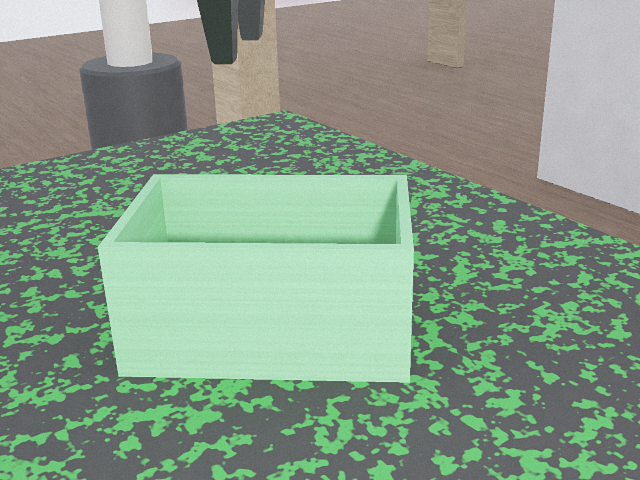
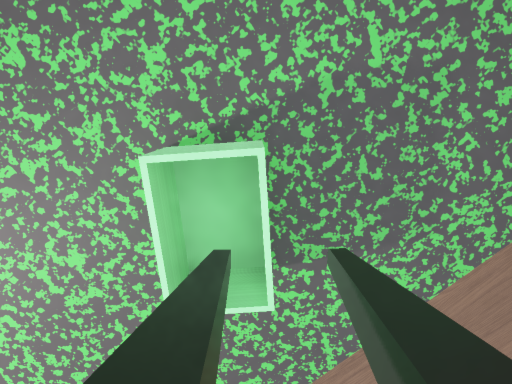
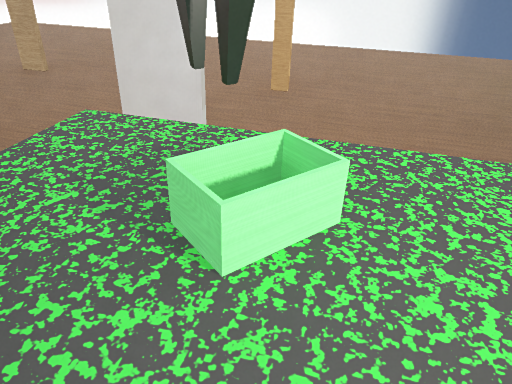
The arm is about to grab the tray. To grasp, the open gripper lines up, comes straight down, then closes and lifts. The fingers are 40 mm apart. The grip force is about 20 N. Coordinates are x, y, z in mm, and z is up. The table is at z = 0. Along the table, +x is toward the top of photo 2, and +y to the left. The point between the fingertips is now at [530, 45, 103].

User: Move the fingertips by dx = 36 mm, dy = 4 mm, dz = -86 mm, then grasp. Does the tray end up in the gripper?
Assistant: No.

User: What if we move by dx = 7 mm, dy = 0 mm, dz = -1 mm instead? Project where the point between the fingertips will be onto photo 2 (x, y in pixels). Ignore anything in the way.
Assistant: [279, 238]

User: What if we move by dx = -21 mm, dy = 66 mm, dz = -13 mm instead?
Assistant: [138, 282]

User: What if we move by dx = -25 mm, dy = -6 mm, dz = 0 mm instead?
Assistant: [292, 306]

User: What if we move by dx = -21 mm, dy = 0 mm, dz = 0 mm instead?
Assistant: [278, 299]

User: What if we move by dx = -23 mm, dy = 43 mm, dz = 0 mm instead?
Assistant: [180, 304]

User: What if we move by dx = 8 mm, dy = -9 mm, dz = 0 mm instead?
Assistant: [302, 237]

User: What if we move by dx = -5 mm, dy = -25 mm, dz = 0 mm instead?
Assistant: [338, 267]

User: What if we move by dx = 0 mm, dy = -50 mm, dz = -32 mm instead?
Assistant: [369, 226]
